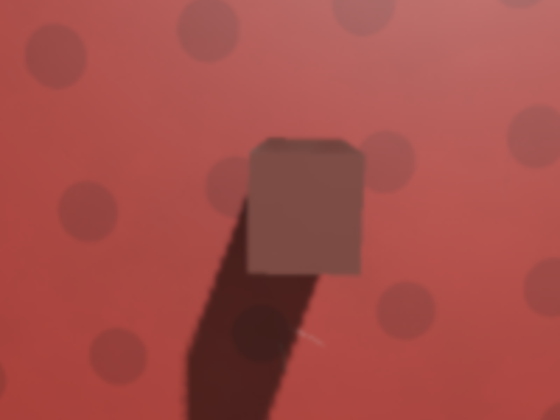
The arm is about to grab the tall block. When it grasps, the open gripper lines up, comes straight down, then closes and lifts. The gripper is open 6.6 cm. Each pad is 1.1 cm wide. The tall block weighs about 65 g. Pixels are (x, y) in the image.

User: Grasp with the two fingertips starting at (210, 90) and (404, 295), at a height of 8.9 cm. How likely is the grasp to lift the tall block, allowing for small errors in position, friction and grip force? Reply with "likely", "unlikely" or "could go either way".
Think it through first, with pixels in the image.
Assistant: Way in: clear.
The fingers overlap it by 3.8 cm from their tips.
Width at the pads: 3.3 cm
Once gripped, the pads press on it head-on.
Weight: about 65 g
Center of mass: (305, 192), 0.2 cm horizontally from the middle of where it's gripped
The pads can hold that.
Answer: likely
